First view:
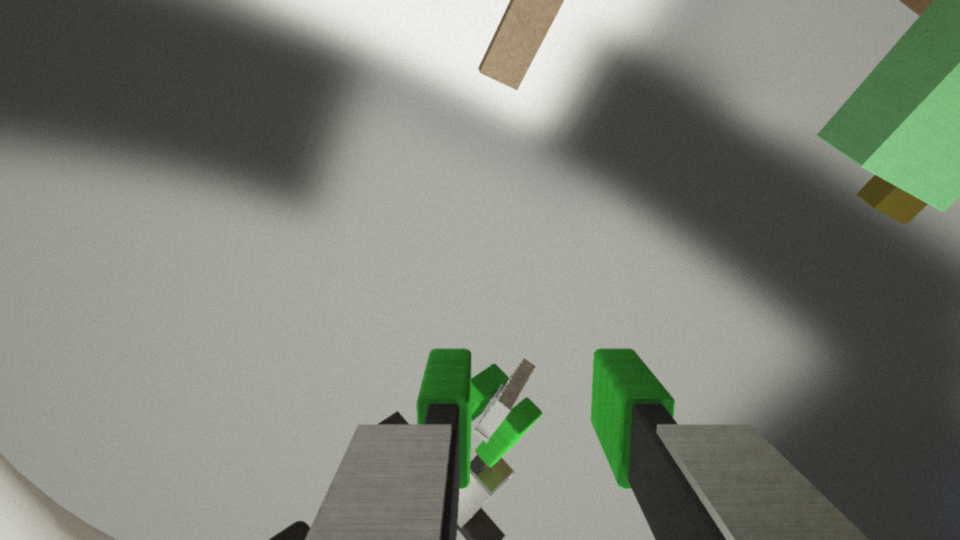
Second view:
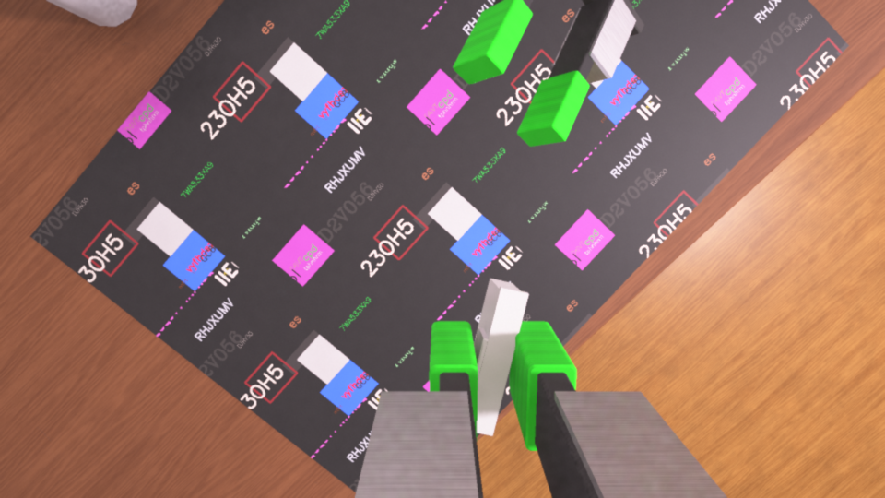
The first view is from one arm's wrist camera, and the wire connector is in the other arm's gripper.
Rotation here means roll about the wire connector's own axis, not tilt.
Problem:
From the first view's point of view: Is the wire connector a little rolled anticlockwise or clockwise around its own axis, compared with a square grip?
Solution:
Anticlockwise
